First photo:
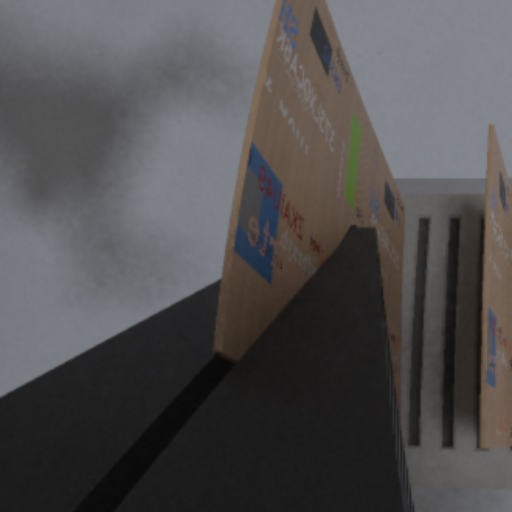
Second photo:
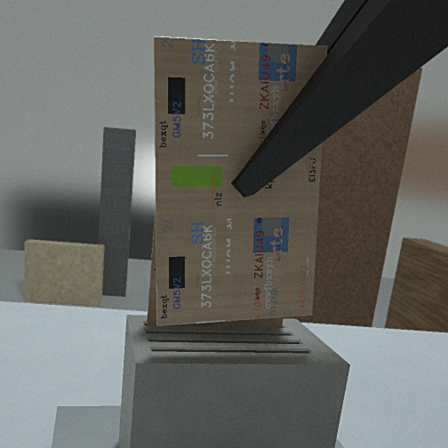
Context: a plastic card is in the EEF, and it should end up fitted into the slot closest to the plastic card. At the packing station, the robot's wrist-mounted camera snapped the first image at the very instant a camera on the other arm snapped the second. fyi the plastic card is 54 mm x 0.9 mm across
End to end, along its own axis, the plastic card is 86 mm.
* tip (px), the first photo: (400, 317)
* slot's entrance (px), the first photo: (417, 328)
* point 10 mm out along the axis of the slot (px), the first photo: (406, 320)
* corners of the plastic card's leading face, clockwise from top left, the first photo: (401, 212), (405, 212), (401, 433), (397, 432)
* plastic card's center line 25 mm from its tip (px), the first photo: (374, 282)
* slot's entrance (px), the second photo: (233, 350)
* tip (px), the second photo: (236, 320)
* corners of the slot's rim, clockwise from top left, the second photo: (151, 347), (308, 349), (311, 352), (152, 350)
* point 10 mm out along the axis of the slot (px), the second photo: (236, 322)
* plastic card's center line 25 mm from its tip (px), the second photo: (238, 245)
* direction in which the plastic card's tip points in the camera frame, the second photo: [0.01, 0.98, 0.19]
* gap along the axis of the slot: 1.12 cm
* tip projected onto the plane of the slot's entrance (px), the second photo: (233, 351)
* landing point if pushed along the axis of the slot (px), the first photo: (412, 326)

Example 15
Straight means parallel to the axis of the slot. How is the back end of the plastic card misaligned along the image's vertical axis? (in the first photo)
Tilted up

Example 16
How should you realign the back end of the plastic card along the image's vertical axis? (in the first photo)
Tilt it down

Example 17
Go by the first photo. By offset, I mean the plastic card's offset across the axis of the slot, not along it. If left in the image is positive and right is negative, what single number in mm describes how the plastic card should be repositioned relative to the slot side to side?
-1.3 mm

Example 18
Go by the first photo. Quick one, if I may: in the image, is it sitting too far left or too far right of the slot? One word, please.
left

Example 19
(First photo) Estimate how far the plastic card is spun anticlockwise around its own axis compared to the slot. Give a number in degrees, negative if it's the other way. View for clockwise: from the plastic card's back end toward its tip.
3

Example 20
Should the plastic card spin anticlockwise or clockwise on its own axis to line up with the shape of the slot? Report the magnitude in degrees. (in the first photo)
3° clockwise

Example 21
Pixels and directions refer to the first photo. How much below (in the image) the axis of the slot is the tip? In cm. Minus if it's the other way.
-0.03

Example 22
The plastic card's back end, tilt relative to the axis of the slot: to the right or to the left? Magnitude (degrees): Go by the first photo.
3° right

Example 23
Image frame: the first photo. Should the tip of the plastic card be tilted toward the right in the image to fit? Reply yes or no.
yes

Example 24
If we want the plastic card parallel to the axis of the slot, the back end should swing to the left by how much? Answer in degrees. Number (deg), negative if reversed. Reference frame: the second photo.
-5
